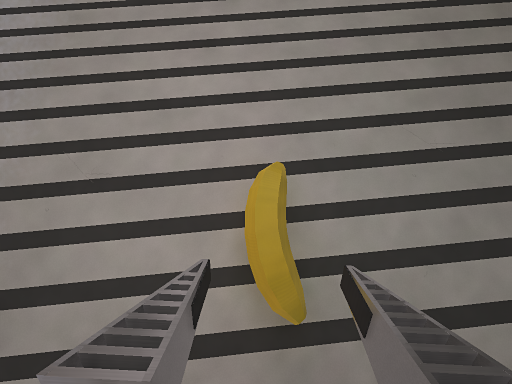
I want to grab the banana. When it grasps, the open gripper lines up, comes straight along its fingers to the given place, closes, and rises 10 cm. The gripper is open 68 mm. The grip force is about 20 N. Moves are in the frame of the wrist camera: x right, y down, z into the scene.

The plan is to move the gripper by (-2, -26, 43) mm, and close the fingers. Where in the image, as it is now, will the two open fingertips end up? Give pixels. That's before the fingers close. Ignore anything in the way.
(221, 212) and (314, 216)

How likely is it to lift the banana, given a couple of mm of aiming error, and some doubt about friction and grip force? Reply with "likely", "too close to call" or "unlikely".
too close to call
